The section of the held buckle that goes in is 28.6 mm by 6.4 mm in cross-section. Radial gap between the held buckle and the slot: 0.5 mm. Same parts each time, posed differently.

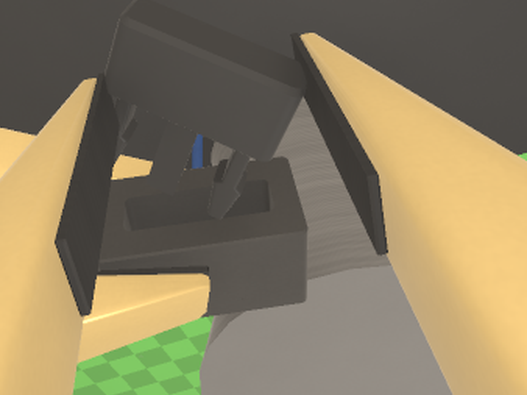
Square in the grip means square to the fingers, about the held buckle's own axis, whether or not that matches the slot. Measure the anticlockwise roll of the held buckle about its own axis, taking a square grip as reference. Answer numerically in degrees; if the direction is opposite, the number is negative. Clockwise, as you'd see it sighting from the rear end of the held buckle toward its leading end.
-23

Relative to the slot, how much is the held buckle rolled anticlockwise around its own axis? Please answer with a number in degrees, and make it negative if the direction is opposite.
-22
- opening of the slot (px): [197, 204]

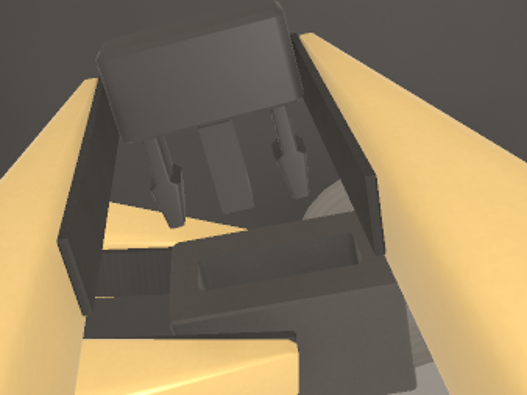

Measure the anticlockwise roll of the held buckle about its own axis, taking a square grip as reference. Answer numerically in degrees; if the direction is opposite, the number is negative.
-2

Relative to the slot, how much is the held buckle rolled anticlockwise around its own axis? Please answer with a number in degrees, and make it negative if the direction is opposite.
1
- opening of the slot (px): [277, 260]

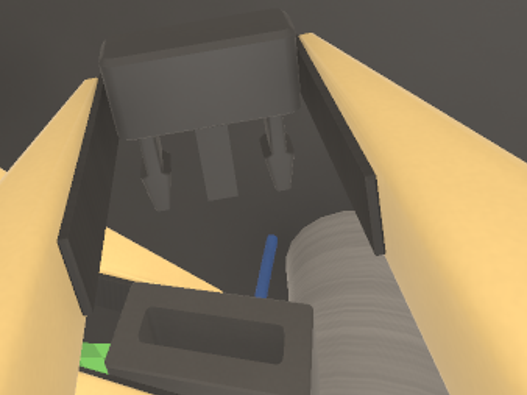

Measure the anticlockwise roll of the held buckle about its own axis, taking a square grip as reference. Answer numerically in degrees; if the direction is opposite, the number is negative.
0

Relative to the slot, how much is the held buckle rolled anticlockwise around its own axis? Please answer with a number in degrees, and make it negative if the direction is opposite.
18
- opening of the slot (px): [210, 333]
